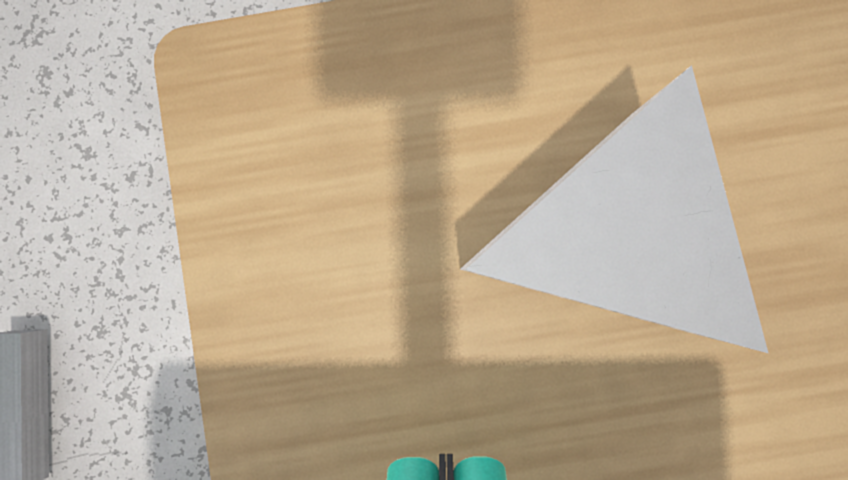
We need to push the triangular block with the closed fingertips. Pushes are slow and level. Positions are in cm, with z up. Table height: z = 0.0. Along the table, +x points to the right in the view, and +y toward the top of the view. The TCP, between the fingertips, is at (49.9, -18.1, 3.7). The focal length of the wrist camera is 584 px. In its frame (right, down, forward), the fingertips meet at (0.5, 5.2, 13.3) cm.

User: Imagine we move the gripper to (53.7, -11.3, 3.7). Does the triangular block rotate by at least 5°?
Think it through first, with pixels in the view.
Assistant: The push goes from (446, 467) to (610, 168).
In the view, it goes mostly up.
The center of mass is at (613, 233). Projected to the push's height, it's at (634, 229).
The push's line passes left of the center of mass.
Pushing up, left of the center of mass, turns it clockwise.
Answer: Yes.

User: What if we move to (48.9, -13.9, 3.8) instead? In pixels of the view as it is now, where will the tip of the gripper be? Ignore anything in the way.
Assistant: (401, 280)

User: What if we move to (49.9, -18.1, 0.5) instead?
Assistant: (445, 429)

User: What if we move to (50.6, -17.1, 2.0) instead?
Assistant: (473, 406)

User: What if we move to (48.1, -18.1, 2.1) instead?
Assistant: (375, 445)

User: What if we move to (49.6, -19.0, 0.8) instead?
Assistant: (434, 463)
